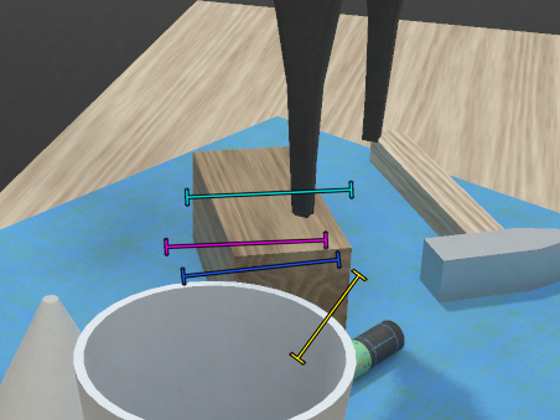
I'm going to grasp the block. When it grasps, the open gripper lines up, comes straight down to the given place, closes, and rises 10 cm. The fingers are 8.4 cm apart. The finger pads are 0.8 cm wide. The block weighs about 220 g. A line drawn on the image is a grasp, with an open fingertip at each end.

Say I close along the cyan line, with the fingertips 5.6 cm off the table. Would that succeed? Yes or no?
No
